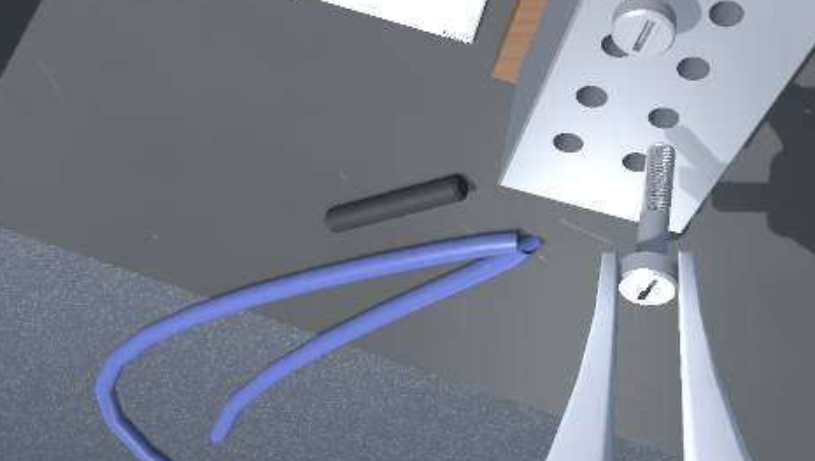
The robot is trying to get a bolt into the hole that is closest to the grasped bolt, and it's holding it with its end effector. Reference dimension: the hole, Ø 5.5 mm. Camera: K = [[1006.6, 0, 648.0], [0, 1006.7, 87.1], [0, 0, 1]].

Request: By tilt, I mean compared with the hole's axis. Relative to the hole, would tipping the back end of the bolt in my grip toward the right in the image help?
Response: Yes
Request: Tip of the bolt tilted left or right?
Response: Right
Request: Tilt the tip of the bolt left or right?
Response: Left
